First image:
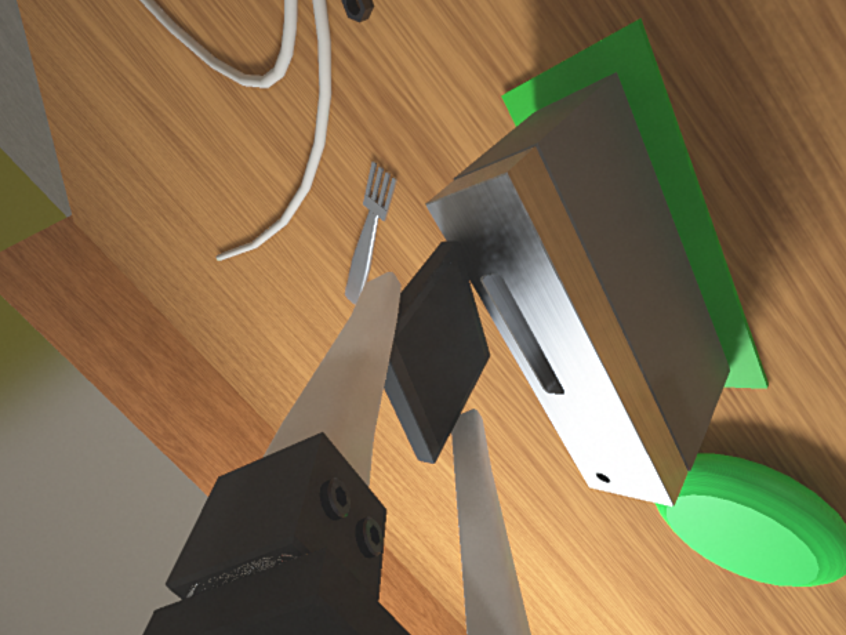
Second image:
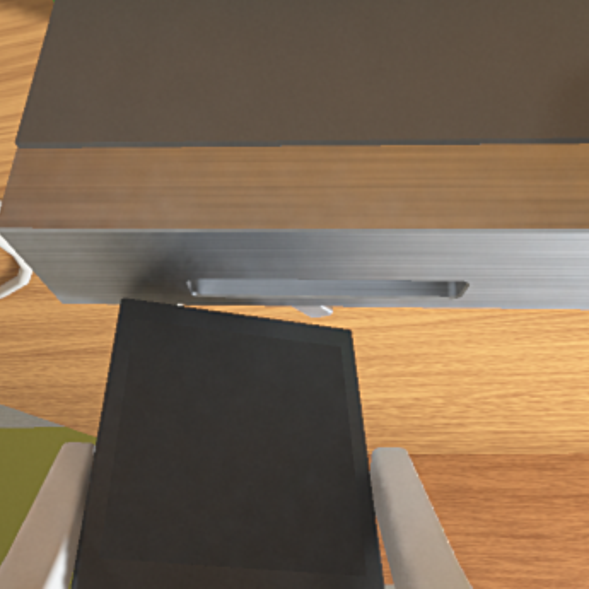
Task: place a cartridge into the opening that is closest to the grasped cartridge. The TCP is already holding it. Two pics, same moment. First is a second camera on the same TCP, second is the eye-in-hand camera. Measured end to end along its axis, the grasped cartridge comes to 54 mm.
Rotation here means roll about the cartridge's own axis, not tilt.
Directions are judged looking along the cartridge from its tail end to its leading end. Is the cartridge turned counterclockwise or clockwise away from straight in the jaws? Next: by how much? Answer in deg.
13 degrees clockwise
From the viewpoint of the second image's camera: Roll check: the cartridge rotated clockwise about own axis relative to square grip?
Yes
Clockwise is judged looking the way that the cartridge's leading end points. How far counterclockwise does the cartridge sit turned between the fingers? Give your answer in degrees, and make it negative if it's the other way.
-13
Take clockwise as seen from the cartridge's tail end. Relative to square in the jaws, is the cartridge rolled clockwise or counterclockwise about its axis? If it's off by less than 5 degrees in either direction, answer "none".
Clockwise
